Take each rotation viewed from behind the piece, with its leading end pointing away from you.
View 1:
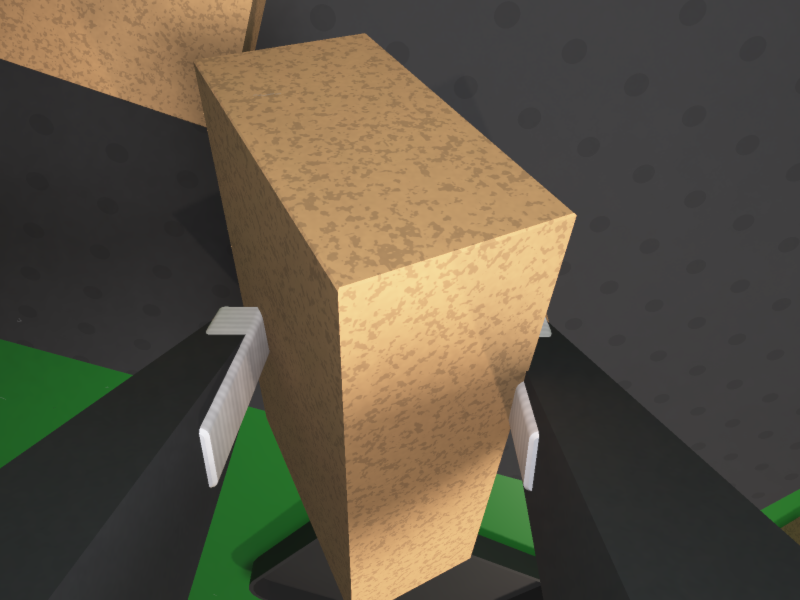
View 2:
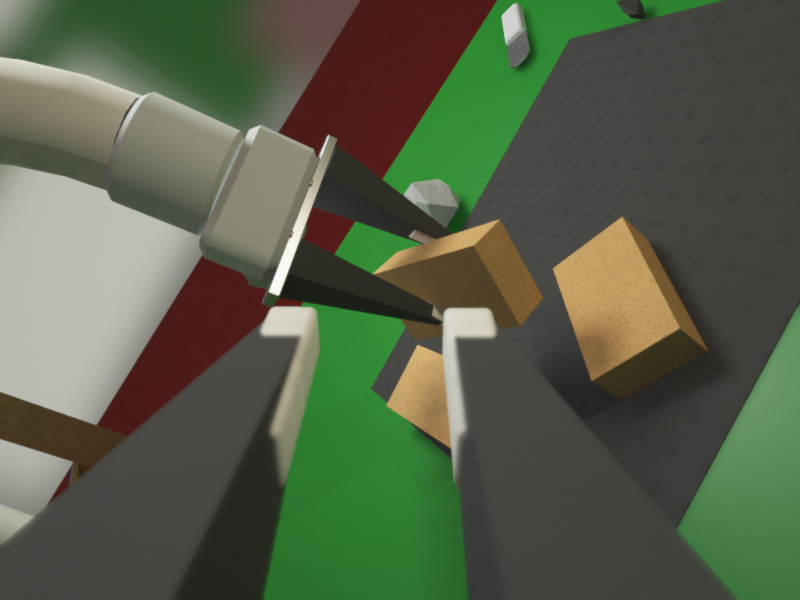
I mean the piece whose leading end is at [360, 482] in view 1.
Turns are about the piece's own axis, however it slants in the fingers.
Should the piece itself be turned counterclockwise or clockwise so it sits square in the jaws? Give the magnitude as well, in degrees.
28 degrees clockwise
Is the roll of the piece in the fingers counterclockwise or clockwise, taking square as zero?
counterclockwise
